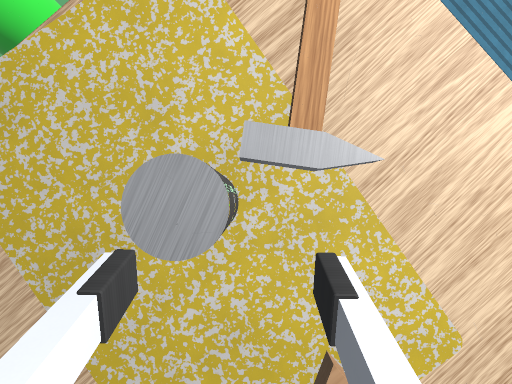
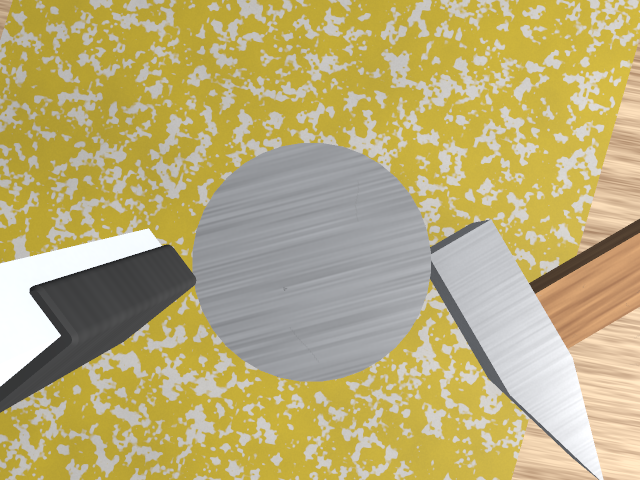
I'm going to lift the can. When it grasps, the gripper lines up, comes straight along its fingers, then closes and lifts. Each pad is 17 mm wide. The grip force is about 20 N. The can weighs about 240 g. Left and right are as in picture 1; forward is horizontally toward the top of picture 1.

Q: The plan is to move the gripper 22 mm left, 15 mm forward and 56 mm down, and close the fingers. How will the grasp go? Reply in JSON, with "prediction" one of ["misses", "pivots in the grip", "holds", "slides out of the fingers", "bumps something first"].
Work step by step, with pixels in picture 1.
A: Open fingertips: (129, 223) and (257, 225)
Their height above the table: 106 mm
Way in: clear.
The fingers overlap it by 31 mm from their tips.
Width at the pads: 52 mm
Once gripped, the pads press on it about 5° from head-on.
Weight: about 240 g
Center of mass: (196, 204)
The pads can hold that.
Answer: {"prediction": "holds"}

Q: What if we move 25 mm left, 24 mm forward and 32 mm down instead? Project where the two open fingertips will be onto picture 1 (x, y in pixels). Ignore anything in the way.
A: (108, 209) and (253, 212)

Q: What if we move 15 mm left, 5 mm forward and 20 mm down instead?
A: (117, 251) and (273, 254)

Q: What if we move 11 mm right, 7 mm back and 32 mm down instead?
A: (180, 271) and (324, 273)

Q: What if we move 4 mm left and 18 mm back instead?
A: (127, 313) and (305, 316)
